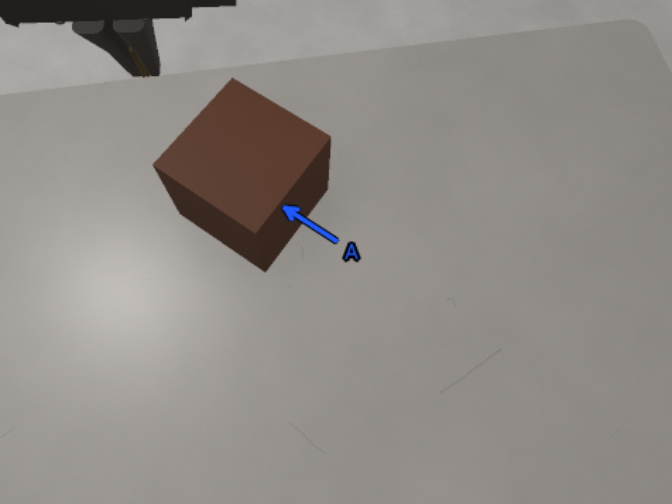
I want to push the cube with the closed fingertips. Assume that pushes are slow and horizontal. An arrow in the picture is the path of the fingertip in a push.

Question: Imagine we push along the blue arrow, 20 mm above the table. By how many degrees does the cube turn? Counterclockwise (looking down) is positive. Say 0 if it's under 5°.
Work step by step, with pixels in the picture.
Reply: The push goes from (335, 240) to (285, 207).
In the picture, it goes mostly left.
The center of mass is at (249, 178). Projected to the push's height, it's at (251, 186).
The push's line passes through the center of mass.
Pushing left, through the center of mass, slides it with almost no turn.
Answer: 0
